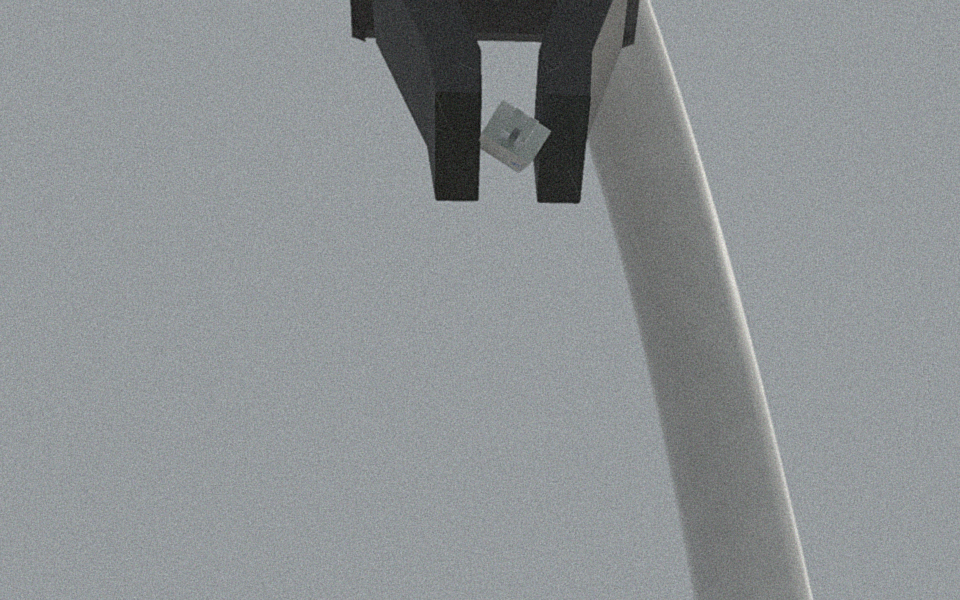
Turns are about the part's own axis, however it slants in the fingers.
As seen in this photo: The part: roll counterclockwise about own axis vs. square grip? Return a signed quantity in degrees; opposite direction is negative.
-31

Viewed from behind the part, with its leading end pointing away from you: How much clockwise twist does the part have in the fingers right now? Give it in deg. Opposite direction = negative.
-31
